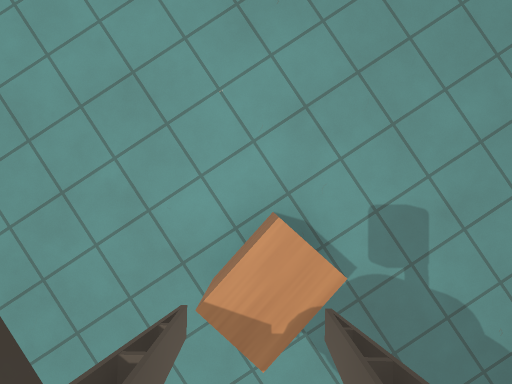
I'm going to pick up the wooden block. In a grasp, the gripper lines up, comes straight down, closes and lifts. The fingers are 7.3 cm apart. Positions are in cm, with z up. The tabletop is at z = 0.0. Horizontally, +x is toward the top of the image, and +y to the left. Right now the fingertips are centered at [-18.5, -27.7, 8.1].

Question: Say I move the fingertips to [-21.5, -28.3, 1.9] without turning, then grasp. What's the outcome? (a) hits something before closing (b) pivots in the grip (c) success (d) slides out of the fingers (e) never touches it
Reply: d

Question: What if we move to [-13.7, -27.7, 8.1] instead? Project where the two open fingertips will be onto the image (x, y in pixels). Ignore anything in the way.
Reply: [187, 230] and [324, 233]

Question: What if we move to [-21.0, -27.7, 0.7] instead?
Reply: [209, 315] and [303, 317]
